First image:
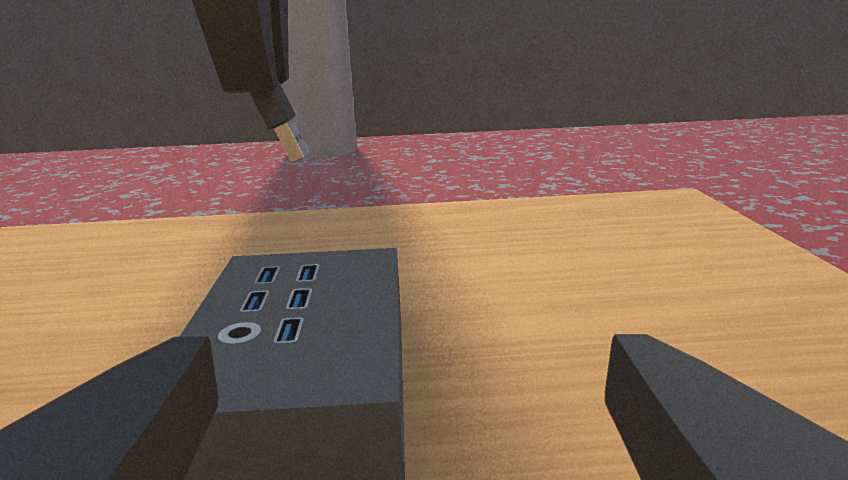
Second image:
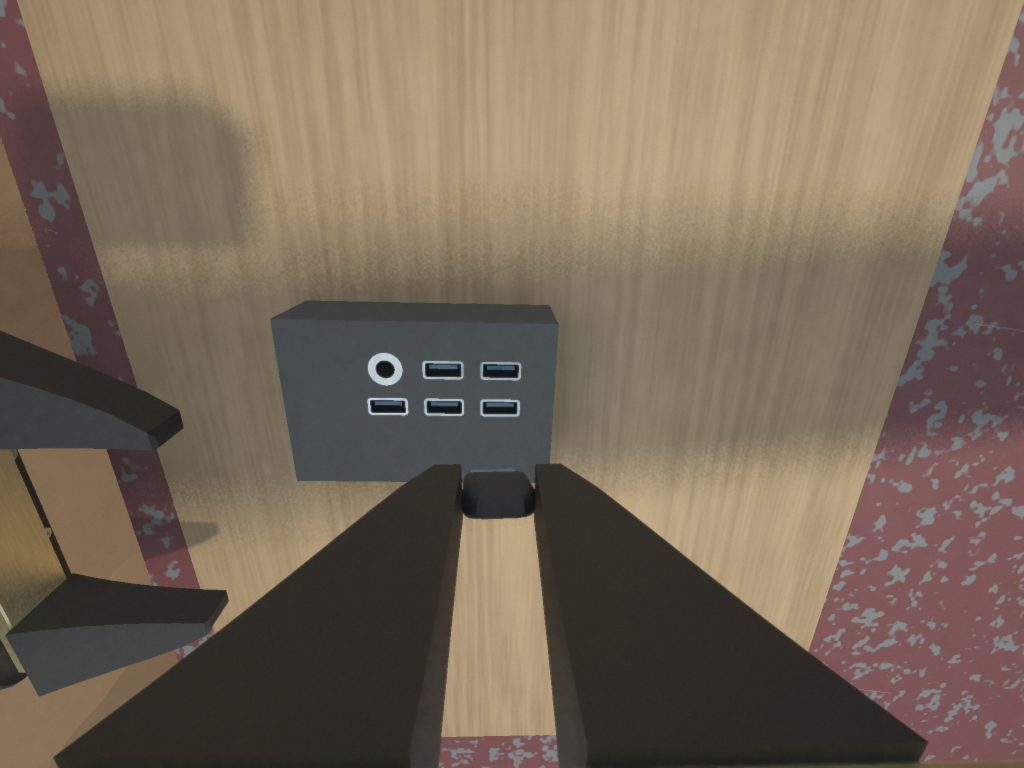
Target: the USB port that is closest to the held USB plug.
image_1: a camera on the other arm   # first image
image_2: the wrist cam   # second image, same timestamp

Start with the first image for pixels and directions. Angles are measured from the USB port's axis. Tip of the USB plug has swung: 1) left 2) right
2

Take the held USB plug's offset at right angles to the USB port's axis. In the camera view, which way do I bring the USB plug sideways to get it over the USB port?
To the left

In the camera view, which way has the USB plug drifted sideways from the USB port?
To the right

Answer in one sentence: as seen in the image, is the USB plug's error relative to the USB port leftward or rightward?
Its error is rightward.

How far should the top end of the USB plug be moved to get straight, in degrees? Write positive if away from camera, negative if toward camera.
-7°

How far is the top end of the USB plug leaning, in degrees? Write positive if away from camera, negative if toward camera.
+7°

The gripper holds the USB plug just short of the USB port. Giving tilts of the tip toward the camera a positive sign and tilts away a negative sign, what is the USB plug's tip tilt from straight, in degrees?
+7°

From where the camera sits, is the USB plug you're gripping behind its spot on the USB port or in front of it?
In front

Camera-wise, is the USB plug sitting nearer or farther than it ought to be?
nearer
